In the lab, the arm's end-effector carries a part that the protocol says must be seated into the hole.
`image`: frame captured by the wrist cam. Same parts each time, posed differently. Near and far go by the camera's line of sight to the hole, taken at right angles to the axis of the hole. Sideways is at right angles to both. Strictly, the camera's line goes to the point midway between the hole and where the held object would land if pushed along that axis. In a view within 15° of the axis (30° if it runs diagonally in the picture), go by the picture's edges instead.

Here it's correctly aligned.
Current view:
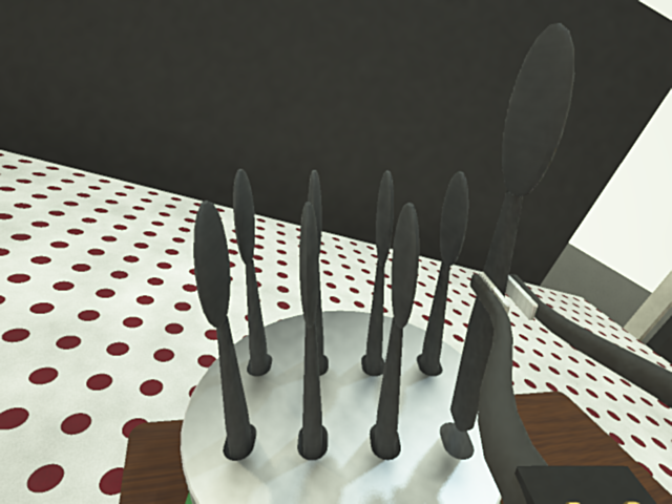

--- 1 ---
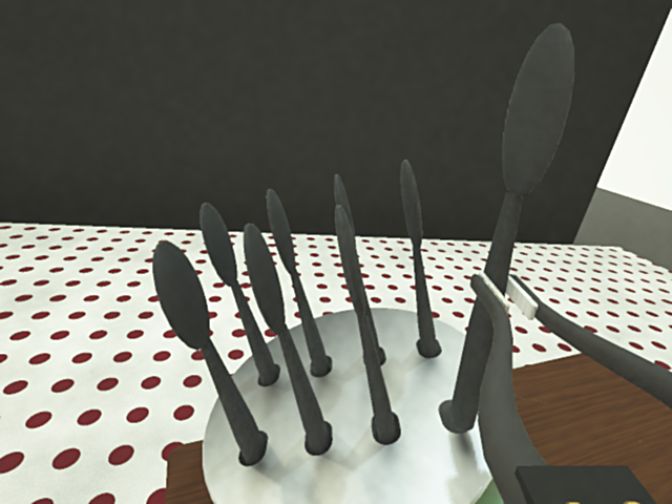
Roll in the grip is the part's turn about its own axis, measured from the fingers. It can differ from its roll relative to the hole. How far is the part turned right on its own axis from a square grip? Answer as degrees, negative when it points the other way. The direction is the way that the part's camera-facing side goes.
0
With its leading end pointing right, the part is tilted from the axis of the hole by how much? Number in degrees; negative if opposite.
-12
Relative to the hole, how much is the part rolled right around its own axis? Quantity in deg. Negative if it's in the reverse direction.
0
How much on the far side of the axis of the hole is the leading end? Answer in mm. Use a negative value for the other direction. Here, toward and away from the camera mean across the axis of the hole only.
-7.0
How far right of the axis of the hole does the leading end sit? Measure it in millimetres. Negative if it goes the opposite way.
1.9
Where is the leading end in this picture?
(460, 423)
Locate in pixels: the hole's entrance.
(454, 415)

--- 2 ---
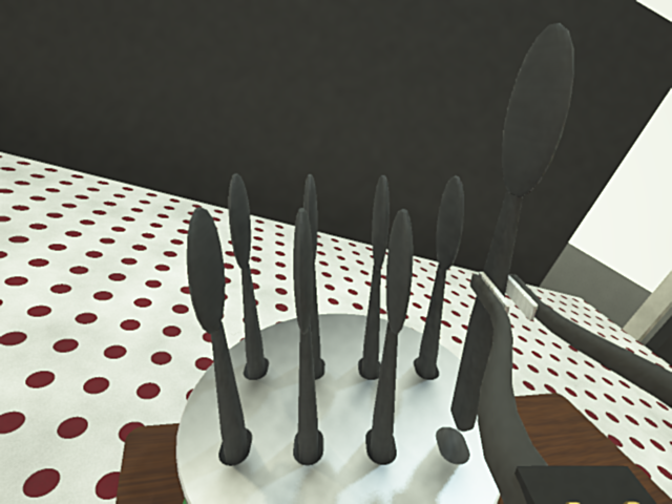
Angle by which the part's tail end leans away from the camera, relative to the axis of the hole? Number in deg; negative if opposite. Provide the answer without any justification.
0
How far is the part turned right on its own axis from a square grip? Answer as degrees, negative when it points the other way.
0
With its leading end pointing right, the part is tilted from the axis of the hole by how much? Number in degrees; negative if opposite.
0
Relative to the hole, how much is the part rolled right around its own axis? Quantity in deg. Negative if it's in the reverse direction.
0
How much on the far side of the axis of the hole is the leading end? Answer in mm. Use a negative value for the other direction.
1.7
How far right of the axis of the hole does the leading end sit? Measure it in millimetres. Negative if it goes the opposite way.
1.2
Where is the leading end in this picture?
(460, 423)
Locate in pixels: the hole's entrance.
(452, 444)

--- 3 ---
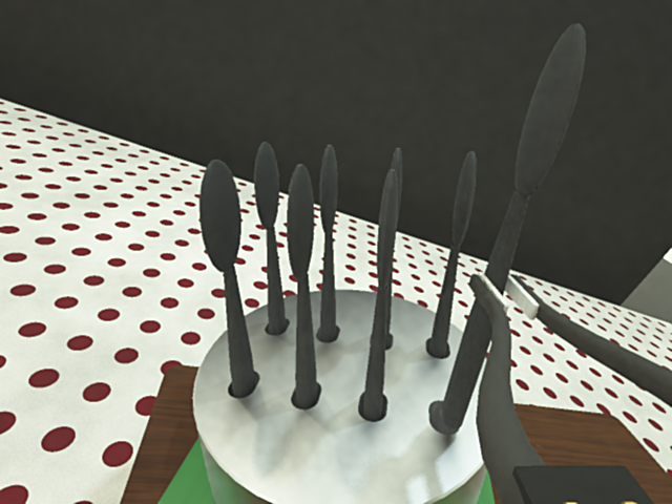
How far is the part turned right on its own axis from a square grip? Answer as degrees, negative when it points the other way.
-12
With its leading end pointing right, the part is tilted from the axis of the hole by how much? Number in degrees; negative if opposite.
-4
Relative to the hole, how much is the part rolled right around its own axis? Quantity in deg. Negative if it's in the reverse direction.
0
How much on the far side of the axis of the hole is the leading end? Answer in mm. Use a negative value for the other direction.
-3.5
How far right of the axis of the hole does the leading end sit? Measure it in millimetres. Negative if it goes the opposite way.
2.6
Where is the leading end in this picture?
(449, 421)
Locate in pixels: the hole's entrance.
(443, 416)

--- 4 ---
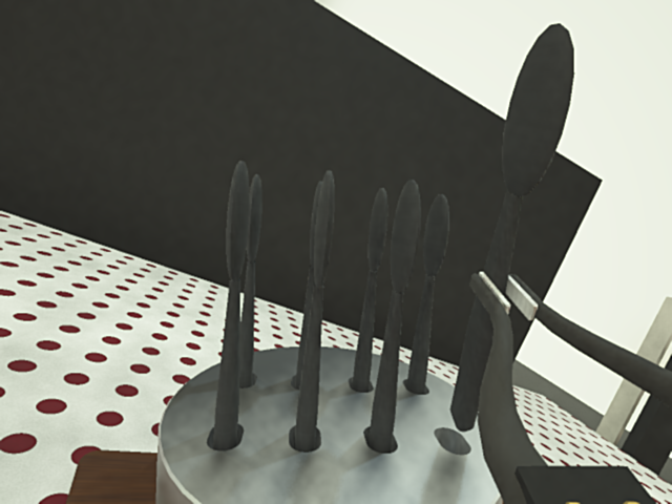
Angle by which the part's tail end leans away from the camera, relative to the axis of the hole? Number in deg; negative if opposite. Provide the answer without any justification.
-19
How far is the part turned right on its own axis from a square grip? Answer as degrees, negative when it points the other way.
0
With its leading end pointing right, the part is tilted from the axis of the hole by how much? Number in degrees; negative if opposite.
-3
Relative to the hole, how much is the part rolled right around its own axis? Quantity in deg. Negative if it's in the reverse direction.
-4
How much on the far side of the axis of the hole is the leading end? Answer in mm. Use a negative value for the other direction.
1.2
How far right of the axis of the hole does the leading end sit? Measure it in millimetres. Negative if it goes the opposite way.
2.2
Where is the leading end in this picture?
(460, 423)
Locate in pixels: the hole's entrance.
(451, 440)

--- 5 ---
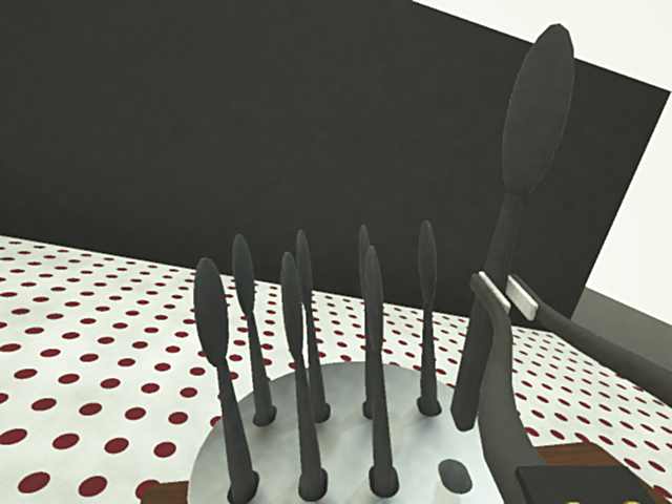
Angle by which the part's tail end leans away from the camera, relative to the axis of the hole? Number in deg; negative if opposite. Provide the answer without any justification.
-9
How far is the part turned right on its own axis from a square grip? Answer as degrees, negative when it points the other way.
0
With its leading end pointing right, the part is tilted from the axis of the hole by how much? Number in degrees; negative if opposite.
-8
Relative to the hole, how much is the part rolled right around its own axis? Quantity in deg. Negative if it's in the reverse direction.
1
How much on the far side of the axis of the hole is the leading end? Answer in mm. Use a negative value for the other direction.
1.6
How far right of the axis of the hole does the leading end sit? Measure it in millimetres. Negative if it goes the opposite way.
1.9
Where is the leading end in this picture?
(460, 423)
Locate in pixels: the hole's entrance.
(454, 475)

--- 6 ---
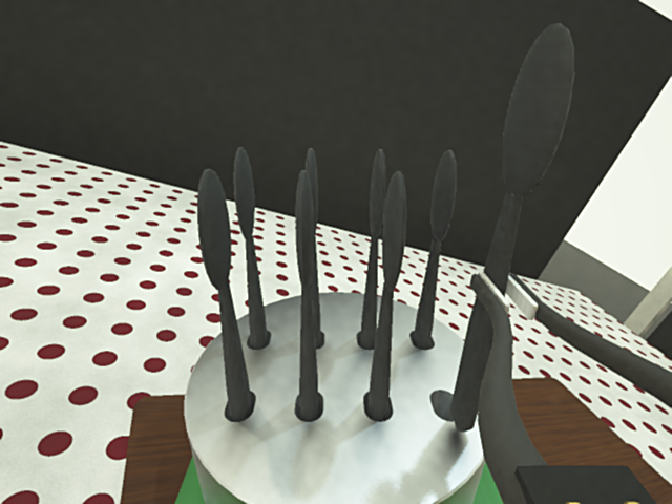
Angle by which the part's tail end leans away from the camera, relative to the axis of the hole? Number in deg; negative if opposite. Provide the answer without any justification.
0
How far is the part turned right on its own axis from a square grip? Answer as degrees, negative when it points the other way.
0
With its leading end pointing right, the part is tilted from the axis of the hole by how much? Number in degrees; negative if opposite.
0
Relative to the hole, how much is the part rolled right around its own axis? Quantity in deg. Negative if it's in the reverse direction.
0
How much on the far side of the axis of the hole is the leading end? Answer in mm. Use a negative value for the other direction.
-10.1
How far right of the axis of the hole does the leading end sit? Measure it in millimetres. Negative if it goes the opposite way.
7.1
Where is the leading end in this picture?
(460, 423)
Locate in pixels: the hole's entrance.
(445, 404)

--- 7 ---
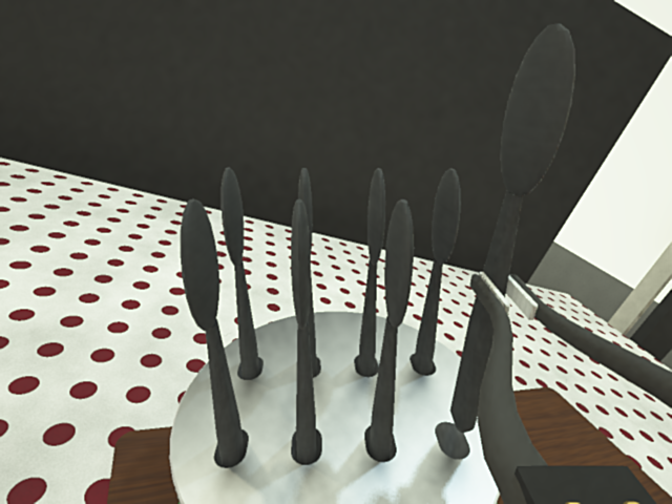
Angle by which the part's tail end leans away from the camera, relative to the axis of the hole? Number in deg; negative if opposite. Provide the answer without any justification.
0
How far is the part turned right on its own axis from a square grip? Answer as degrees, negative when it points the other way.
2
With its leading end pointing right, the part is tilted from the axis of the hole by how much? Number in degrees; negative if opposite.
0
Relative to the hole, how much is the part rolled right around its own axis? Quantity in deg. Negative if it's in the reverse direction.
0
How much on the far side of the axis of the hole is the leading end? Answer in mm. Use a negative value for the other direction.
1.5
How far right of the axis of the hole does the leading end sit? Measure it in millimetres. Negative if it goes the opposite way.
1.8
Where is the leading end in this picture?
(460, 424)
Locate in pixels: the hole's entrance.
(452, 439)
